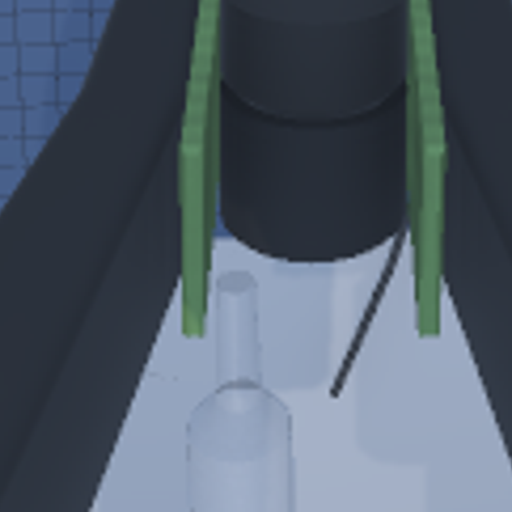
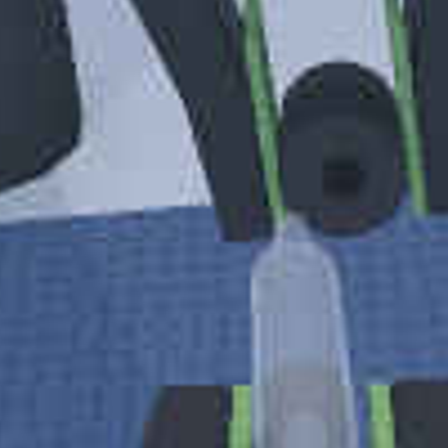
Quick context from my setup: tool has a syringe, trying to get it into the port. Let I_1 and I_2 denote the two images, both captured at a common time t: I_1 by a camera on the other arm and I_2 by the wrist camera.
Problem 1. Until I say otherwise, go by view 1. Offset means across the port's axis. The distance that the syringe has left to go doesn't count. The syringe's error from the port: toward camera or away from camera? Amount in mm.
Away from camera, 2.4 mm.
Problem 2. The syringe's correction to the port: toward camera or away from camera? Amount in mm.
Toward camera, 2.4 mm.
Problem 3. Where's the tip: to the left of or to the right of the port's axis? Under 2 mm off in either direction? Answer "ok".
left
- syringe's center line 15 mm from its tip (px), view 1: [239, 426]
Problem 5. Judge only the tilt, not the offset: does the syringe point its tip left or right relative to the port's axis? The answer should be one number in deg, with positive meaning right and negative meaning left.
-2
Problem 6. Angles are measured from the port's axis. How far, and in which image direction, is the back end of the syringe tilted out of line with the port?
2° to the right
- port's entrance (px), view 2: [343, 177]
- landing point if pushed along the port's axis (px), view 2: [291, 199]
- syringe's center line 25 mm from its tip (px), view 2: [297, 318]
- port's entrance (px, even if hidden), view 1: [312, 210]
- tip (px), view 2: [291, 226]
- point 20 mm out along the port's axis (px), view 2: [348, 241]
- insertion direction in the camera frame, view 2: [-0.03, -0.25, 0.97]
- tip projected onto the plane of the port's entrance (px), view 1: [236, 197]
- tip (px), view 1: [235, 281]
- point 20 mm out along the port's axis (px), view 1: [310, 407]
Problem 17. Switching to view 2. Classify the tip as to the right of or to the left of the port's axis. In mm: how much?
left, 7.2 mm
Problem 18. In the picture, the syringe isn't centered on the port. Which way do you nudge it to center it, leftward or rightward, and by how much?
Rightward, 7.2 mm
